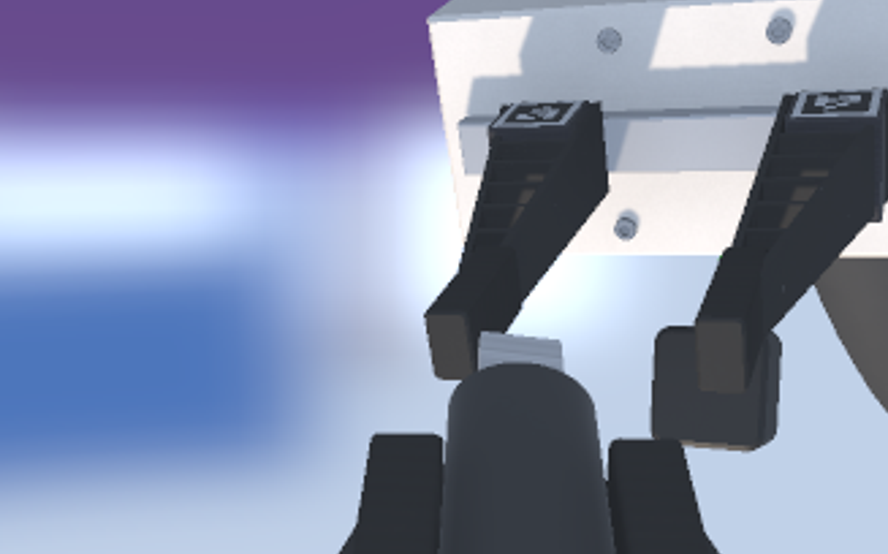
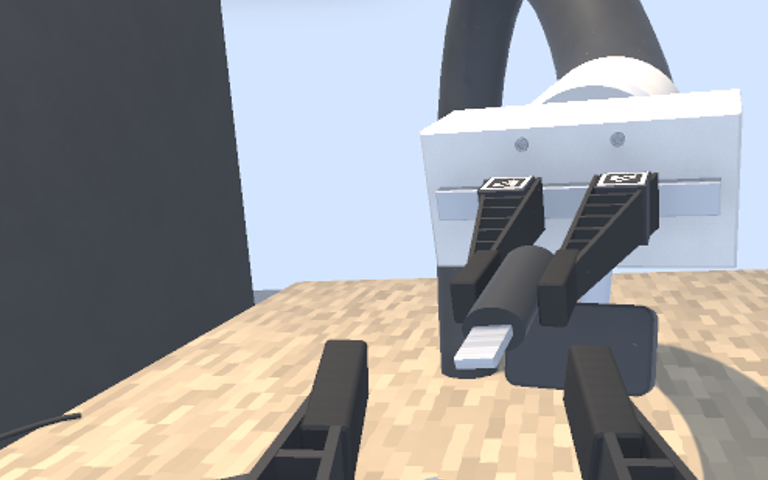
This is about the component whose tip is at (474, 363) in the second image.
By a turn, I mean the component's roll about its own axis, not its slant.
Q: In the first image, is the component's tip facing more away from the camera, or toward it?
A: Away
